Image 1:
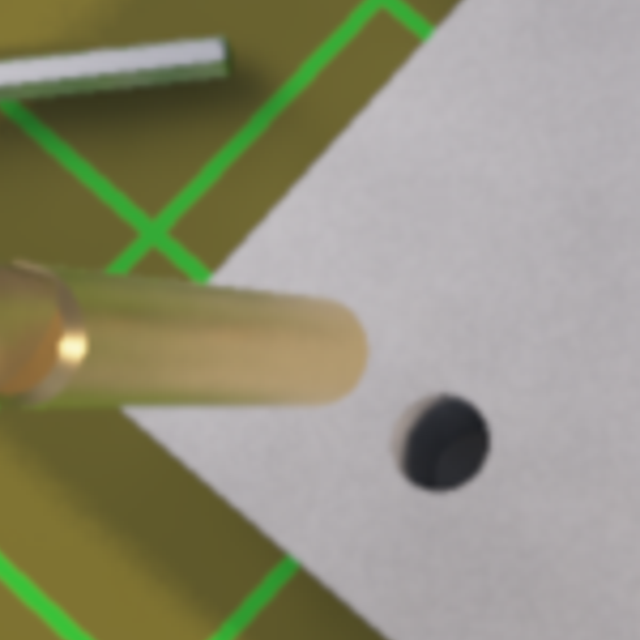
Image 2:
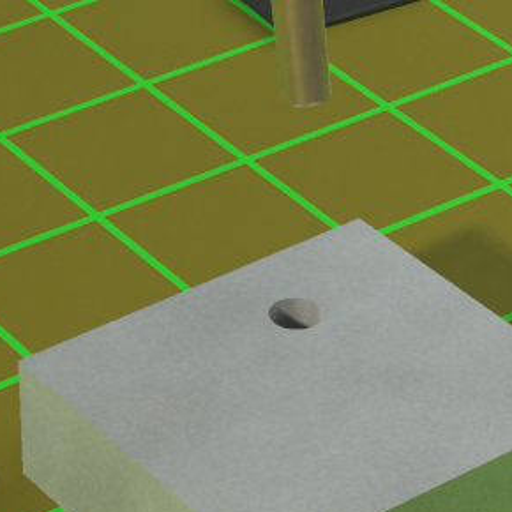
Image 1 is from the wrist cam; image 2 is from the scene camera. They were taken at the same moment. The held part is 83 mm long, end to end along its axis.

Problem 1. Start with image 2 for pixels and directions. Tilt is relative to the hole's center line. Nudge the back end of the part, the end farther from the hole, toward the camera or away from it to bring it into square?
Toward the camera
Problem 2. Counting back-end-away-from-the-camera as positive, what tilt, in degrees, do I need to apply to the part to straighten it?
-13 degrees
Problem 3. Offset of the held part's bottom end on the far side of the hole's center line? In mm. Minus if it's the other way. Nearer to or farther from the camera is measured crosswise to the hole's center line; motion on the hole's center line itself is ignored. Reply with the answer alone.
1.4
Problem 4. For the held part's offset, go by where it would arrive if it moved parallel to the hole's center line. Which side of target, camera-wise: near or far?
Far.
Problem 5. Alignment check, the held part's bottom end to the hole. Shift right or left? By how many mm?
left, 0.6 mm
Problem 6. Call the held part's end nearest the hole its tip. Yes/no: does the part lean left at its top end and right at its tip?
yes
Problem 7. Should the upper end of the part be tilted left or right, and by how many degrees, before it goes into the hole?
Right, 8 degrees
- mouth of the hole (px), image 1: (440, 442)
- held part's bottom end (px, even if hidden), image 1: (321, 351)
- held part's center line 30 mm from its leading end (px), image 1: (88, 339)
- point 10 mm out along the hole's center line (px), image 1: (418, 423)
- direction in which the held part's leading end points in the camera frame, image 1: [0.20, 0.05, 0.98]
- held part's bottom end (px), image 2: (307, 100)
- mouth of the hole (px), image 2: (295, 313)
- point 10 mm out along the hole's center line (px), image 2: (297, 260)
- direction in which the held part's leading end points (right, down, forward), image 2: [0.12, 0.89, 0.44]
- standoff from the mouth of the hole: 37.9 mm
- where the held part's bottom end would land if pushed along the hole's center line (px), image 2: (299, 308)
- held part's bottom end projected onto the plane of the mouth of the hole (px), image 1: (424, 439)
